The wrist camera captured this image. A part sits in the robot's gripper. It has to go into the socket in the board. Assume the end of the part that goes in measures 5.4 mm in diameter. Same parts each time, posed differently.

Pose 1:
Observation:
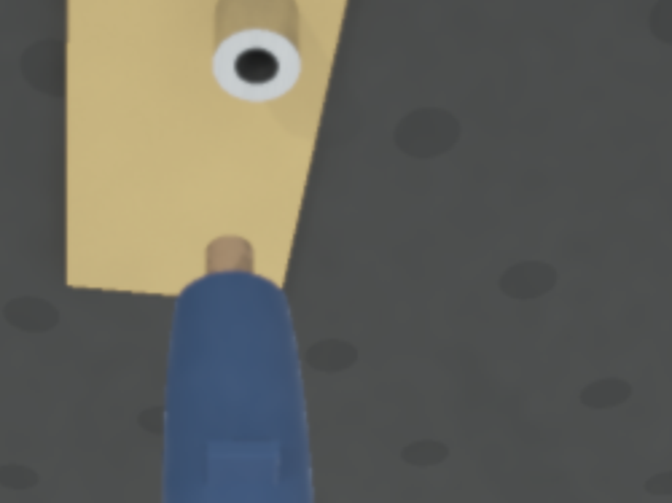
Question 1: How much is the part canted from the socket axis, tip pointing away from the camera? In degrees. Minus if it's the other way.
-3

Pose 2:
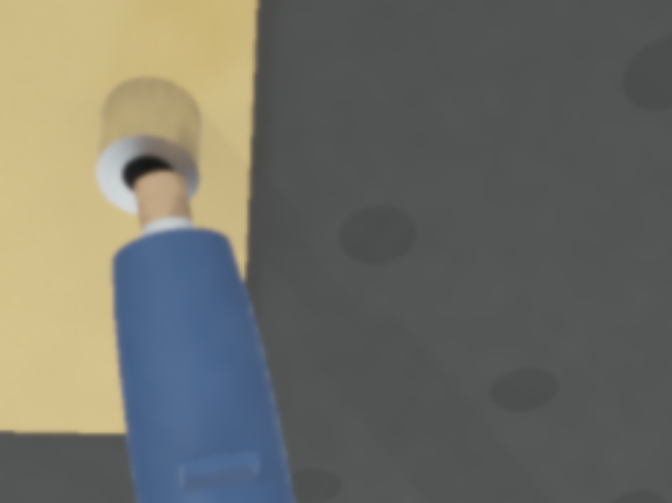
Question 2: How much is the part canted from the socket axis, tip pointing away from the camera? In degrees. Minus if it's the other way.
-21

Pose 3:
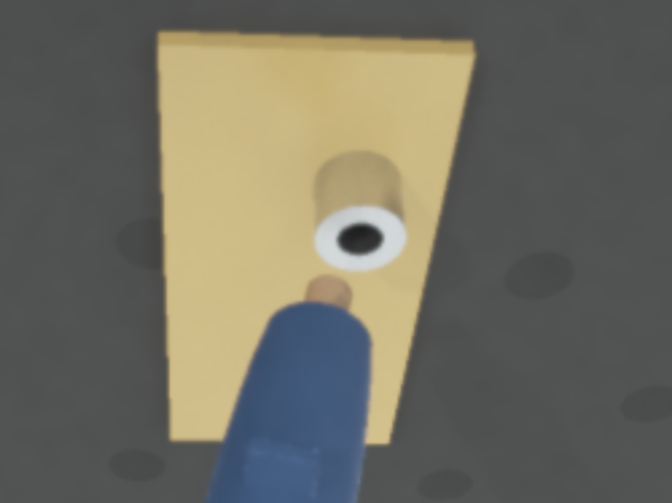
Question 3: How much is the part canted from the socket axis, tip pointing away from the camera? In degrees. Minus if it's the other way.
4

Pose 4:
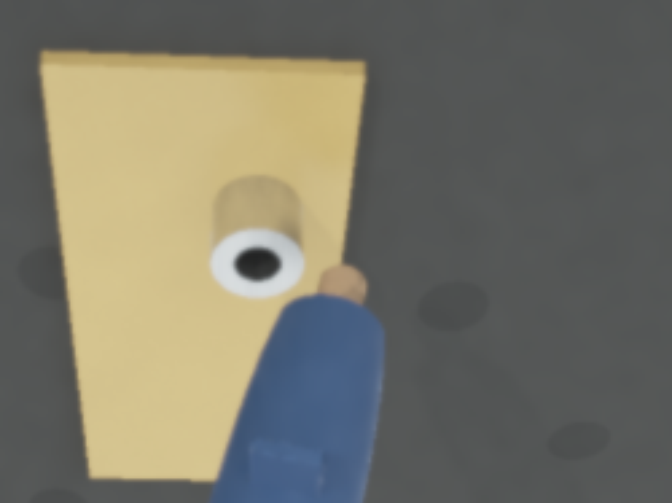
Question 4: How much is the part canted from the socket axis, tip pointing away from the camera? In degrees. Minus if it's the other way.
-1

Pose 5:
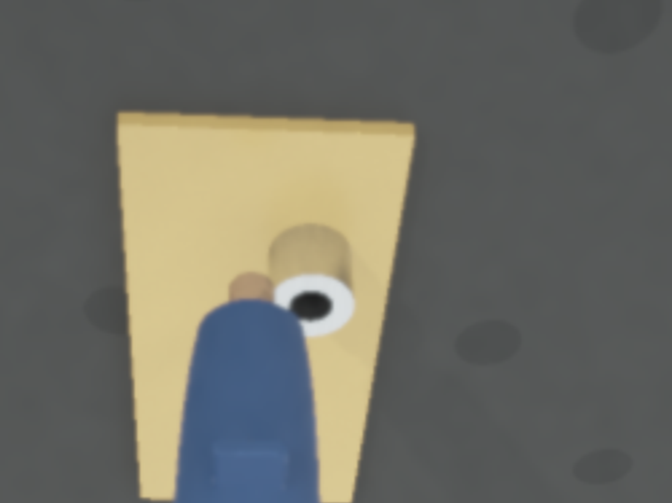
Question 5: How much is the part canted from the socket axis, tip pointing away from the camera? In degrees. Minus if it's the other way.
1

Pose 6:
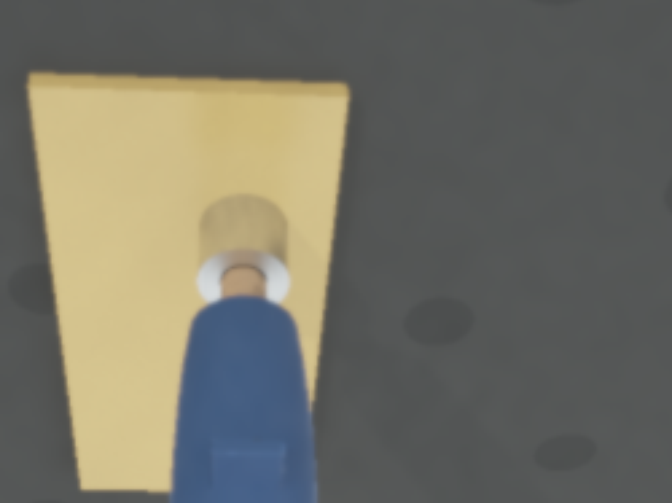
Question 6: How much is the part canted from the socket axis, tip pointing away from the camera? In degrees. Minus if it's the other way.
0
